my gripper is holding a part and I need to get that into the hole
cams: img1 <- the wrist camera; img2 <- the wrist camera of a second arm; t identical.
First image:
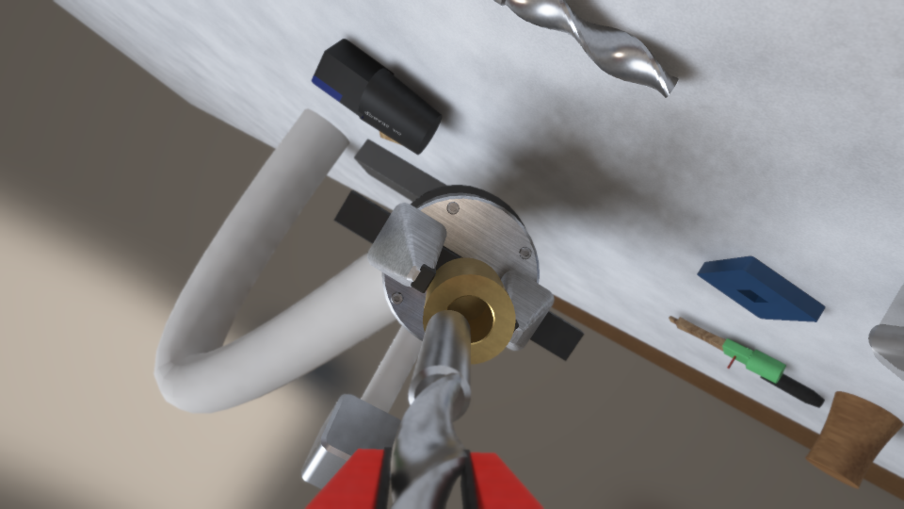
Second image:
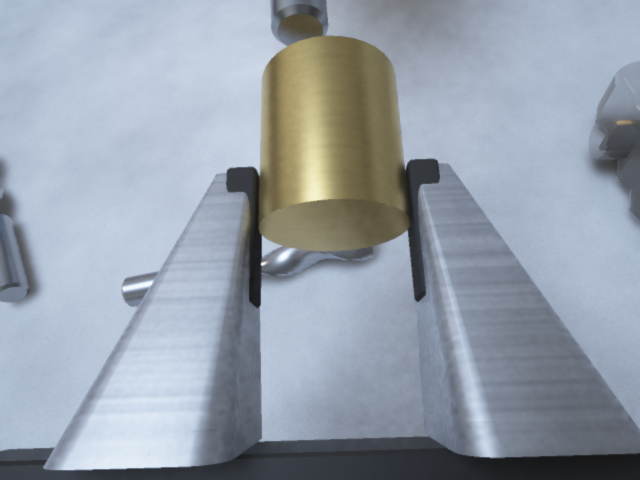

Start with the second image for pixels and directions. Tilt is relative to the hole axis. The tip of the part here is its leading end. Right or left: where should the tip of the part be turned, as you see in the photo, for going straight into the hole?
left
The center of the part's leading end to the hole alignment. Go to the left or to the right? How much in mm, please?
Right, 5.2 mm
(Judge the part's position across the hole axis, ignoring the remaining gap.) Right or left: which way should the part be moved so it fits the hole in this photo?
right
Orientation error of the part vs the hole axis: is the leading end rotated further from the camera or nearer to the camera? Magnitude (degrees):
Further, 1.2°
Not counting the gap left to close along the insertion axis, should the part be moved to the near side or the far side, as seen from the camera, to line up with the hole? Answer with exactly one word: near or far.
far
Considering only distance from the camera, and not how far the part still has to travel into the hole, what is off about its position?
It is too close to the camera
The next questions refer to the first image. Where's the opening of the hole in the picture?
[469, 320]
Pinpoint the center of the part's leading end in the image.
[448, 330]
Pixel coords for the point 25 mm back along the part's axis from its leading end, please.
[443, 365]
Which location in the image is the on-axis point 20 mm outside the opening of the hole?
[472, 343]
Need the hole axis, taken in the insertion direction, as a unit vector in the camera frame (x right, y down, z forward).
[-0.01, -0.15, 0.99]
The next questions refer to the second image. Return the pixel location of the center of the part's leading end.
[300, 32]
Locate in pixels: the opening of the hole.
[328, 86]
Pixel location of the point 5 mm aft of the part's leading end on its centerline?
[298, 11]
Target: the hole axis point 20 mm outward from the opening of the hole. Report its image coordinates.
[325, 6]
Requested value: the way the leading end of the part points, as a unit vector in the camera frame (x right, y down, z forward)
[0.07, 0.95, -0.30]
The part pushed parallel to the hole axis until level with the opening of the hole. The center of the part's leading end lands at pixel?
[300, 78]
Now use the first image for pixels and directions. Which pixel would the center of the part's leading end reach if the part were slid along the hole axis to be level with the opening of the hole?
[448, 318]
